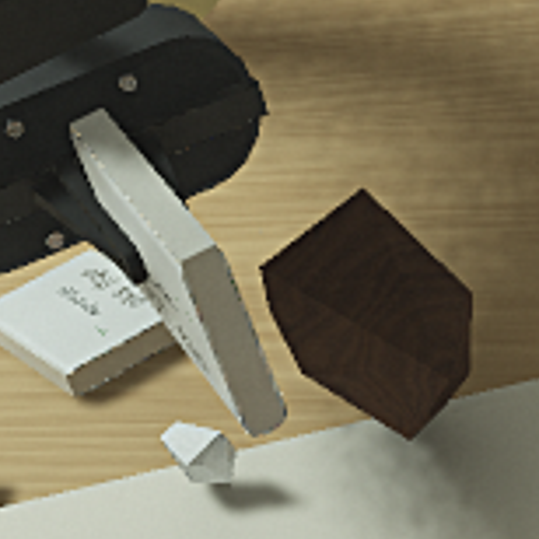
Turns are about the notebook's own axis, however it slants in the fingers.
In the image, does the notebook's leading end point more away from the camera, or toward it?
toward
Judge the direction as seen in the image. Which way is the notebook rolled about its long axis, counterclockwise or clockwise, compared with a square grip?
counterclockwise
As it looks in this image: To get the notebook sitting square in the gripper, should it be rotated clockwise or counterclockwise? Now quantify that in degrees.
clockwise, 4°
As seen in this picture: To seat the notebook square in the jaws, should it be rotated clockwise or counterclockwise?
clockwise
